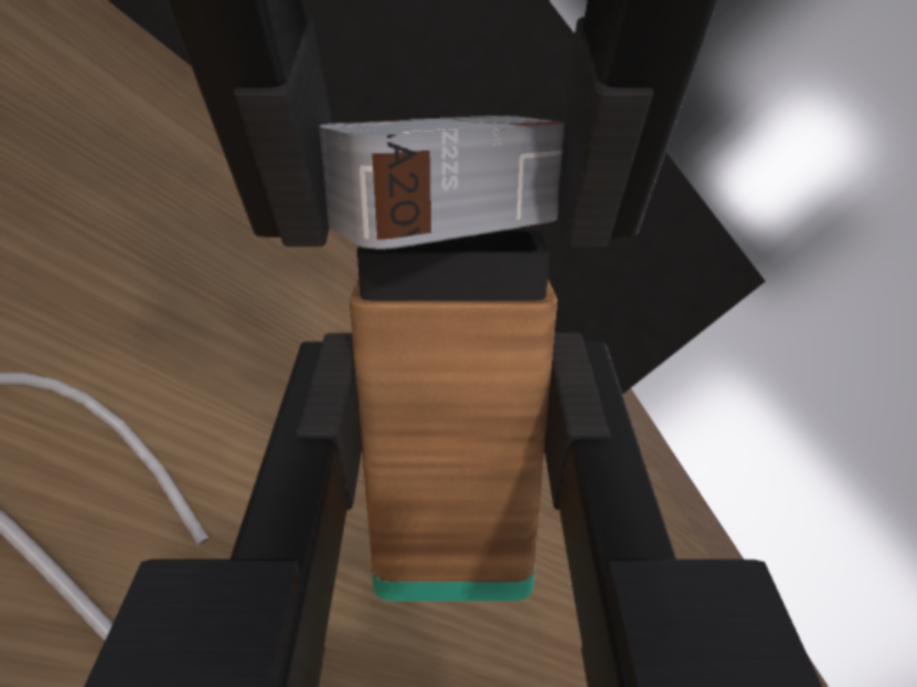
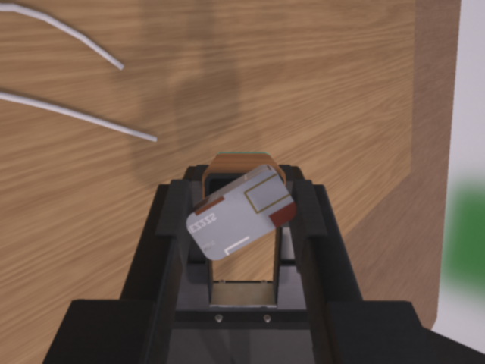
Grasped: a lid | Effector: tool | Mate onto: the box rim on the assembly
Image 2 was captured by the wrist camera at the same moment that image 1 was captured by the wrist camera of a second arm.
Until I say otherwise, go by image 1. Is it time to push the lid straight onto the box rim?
Not yet. Turn the lid 31.1° clockwise, as seen from its tail end. Shift the lid 1.5 mm to the right and 3.8 mm further from the camera. Then push it straight on.

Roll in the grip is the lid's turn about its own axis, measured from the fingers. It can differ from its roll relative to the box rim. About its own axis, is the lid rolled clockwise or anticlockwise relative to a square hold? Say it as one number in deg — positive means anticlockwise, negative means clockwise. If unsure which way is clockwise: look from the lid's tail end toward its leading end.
31.1

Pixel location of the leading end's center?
(445, 221)

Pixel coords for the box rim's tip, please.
(453, 240)

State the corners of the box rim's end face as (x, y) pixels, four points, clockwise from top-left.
(367, 229), (539, 229), (551, 253), (354, 253)

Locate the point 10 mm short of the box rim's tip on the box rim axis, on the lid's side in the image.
(453, 194)

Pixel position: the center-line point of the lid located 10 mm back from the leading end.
(445, 172)

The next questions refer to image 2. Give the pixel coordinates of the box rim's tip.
(244, 194)

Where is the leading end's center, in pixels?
(241, 204)

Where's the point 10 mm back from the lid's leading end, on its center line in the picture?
(241, 210)

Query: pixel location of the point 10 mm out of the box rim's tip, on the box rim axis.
(244, 199)

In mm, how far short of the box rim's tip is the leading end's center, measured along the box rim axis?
5.1 mm

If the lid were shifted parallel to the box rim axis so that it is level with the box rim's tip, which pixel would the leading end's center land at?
(241, 202)

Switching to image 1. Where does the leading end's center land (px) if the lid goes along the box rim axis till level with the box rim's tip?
(446, 245)

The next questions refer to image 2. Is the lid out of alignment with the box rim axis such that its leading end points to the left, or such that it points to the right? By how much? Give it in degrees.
0.0°

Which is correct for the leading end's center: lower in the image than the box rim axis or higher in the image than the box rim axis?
Lower
